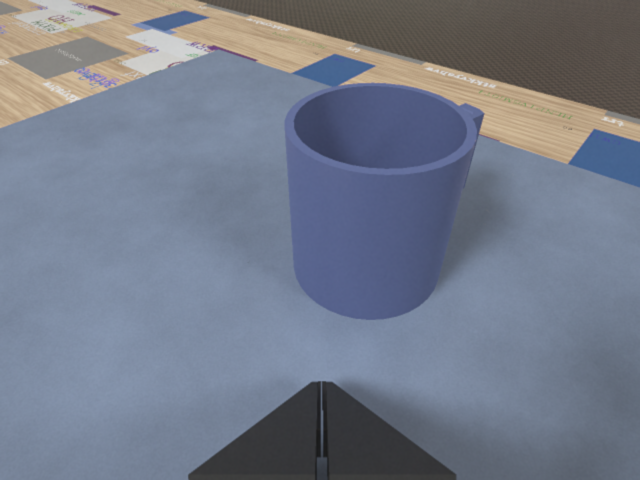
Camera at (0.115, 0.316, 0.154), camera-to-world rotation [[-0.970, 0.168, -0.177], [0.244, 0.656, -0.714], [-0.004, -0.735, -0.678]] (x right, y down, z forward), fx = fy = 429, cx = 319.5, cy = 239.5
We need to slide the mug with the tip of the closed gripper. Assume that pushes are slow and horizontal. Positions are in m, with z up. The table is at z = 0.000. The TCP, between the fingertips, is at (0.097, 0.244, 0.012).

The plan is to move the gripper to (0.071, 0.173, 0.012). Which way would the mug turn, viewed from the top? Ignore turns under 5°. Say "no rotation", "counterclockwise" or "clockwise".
clockwise

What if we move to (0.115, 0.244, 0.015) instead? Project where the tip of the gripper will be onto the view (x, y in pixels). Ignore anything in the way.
(269, 401)
